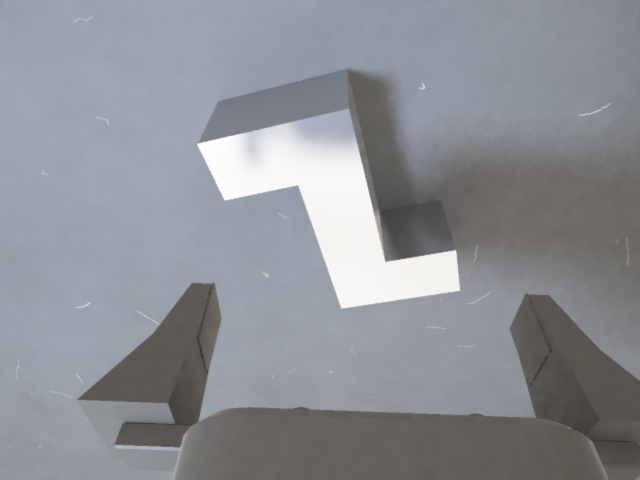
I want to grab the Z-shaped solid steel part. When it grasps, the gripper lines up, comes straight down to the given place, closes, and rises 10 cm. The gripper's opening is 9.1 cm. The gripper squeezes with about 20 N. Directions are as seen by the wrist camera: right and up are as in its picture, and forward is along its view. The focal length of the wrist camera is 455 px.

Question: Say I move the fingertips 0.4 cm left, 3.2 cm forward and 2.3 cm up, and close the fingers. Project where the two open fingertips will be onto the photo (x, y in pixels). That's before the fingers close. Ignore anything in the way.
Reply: [226, 229] and [468, 237]

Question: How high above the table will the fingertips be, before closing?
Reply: 3.9 cm

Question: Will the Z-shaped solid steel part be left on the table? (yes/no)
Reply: yes

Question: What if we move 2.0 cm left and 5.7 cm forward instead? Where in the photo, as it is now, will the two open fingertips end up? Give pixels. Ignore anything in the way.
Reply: [200, 283] and [411, 290]

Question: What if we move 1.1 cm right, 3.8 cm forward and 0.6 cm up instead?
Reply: [267, 274] and [502, 282]
